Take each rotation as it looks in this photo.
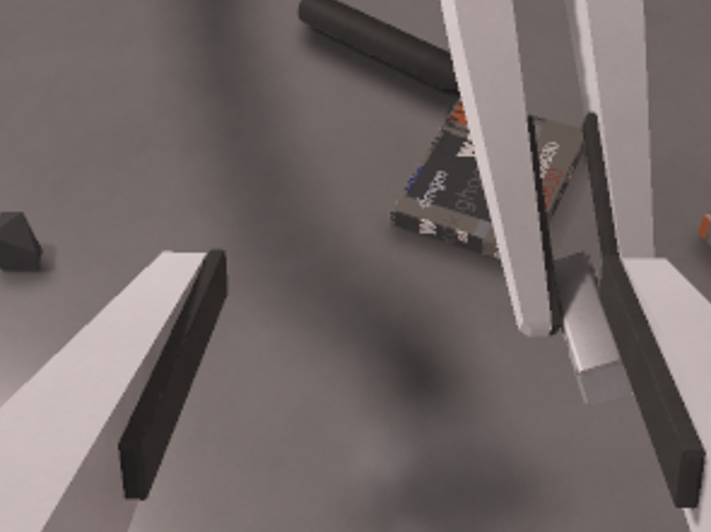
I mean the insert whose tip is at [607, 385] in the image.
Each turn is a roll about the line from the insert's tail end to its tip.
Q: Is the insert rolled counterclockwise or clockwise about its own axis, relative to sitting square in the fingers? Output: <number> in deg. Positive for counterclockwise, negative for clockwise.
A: 17
